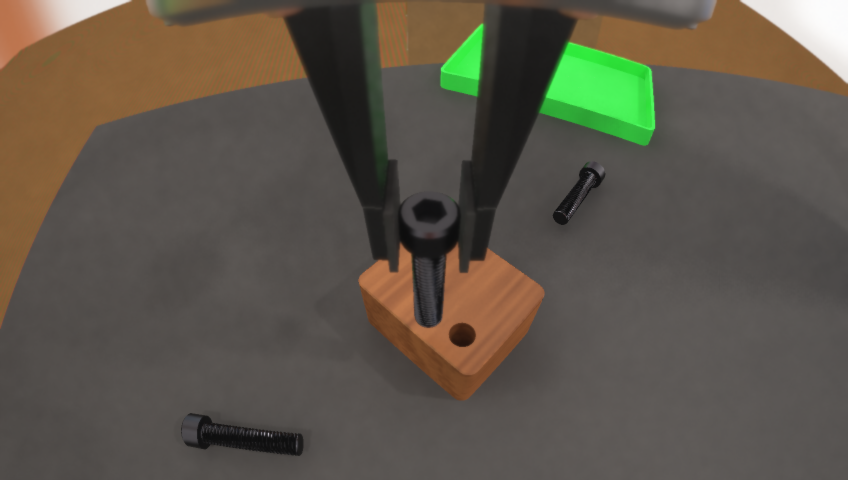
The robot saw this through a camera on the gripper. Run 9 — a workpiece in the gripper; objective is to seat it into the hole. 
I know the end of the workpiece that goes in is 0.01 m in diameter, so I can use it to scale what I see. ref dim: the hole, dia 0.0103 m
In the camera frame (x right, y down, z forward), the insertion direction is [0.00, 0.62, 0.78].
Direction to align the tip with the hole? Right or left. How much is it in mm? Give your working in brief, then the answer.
Tip at x=428, y=315, hole at x=462, y=334
Gap along the axis ≈ 14.8 mm
Pushed straight in, it lands at x=428, y=334
Its miss has a component of 34.0 px left
Scale that way ≈ 2.64 px/mm
Offset = 34.0 / 2.64 = 12.9 mm
Answer: 12.9 mm right
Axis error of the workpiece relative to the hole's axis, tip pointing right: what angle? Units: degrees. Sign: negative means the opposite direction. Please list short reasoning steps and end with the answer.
Tip at x=428, y=315
50 mm back along its center line: x=429, y=221
If it were straight, that would be at x=429, y=221
The difference has a component of 0.0 px left
At about 4.01 px/mm, that's 0.0 / 4.01 = 0.0 mm
Its upper end leans asin(0.0 / 50) = 0° that way
Answer: 0
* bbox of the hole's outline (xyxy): [448, 322, 475, 347]
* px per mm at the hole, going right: 2.6
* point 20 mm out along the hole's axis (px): x=466, y=309
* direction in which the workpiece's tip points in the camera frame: [0.00, 0.62, 0.78]
